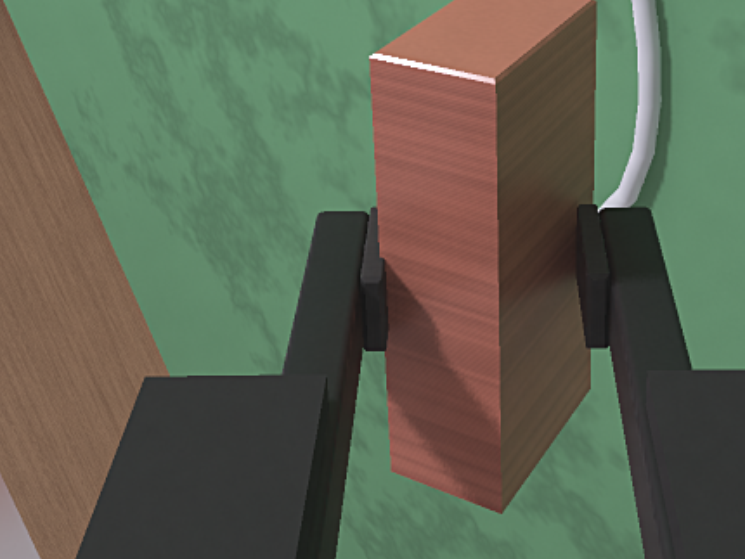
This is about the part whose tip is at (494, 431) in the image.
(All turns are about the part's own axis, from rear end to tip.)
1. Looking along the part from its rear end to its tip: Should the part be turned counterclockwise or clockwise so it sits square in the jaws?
Counterclockwise
